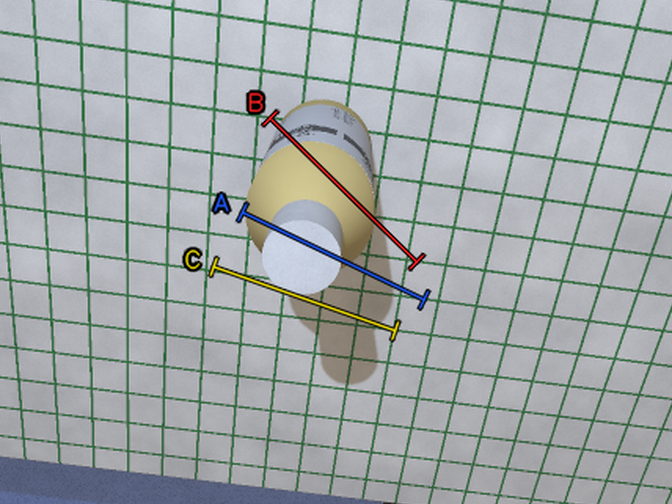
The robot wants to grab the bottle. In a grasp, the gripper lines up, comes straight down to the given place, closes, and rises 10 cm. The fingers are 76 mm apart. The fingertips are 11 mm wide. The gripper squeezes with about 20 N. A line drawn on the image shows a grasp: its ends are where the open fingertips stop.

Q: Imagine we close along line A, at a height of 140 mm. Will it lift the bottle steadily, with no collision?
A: Yes
